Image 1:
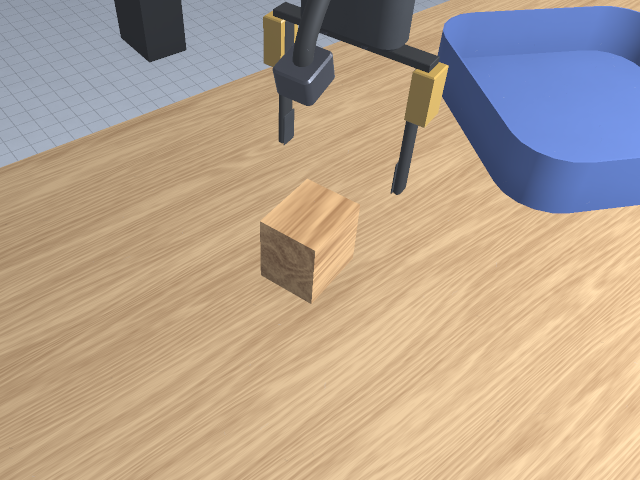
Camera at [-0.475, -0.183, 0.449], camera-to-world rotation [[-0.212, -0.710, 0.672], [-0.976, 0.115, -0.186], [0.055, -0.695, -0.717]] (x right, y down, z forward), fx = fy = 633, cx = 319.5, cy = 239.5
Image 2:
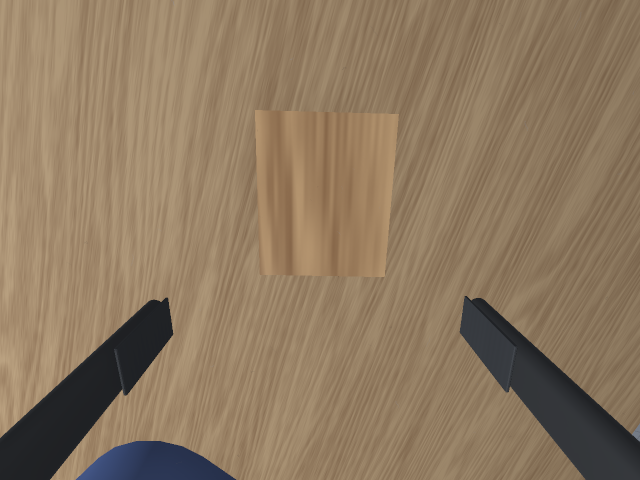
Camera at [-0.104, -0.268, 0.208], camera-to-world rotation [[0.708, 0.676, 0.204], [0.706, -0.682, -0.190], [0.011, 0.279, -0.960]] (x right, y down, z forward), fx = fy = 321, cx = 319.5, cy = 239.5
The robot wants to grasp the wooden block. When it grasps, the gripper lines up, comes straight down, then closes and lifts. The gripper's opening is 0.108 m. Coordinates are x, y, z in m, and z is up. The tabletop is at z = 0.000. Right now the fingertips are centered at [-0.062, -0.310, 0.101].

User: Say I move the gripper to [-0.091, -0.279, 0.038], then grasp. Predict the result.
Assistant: It's held firmly, and lifts cleanly.

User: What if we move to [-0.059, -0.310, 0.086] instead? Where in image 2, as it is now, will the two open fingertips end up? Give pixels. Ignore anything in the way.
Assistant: [192, 302] and [450, 300]

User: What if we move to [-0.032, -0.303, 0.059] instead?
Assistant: [262, 302] and [472, 301]

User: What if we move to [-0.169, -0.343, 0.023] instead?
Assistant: [40, 161] and [235, 161]

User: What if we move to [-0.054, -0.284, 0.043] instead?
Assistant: [261, 239] and [462, 238]

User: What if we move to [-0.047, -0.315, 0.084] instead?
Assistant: [208, 326] and [457, 324]

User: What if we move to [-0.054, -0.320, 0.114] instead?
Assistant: [156, 369] and [468, 366]

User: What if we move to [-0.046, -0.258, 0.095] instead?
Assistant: [299, 244] and [591, 242]

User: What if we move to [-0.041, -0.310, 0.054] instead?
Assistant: [241, 295] and [447, 294]
